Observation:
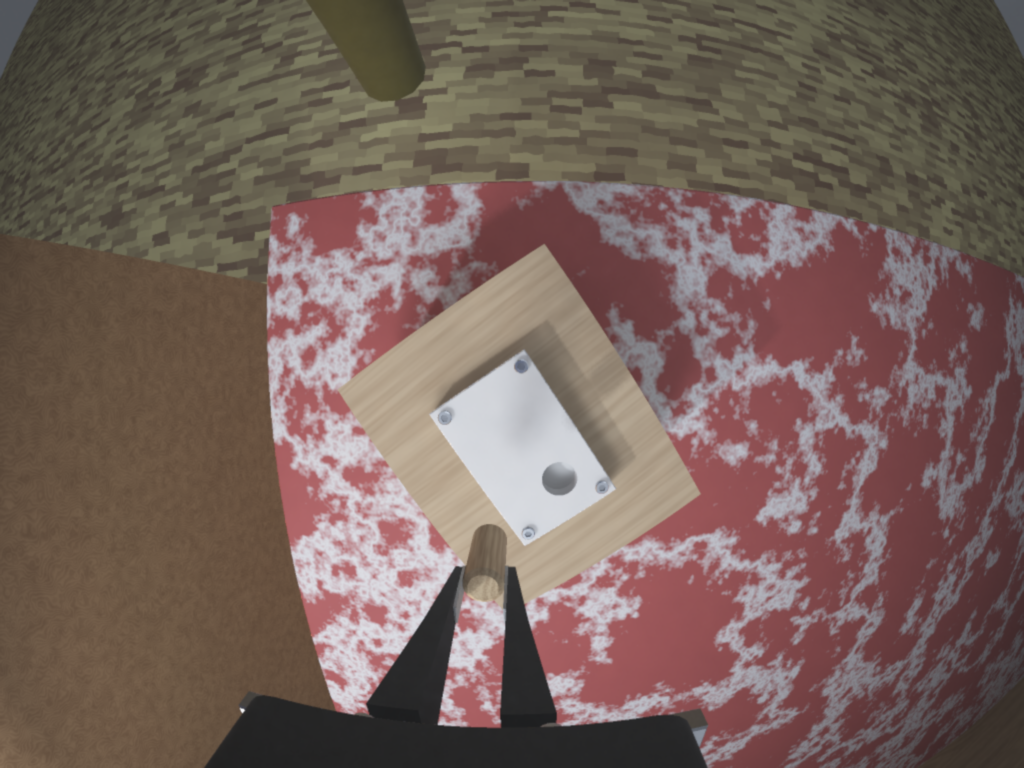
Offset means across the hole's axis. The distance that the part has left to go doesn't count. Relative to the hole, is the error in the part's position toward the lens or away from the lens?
Away from the lens
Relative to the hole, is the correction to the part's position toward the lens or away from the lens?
Toward the lens
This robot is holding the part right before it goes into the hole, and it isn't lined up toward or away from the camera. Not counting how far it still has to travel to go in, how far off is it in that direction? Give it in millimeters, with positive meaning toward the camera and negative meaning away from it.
-10 mm
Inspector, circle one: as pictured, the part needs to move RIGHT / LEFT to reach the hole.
Right
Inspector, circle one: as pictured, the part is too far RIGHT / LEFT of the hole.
Left
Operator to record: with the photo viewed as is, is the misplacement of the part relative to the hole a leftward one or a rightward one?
Leftward
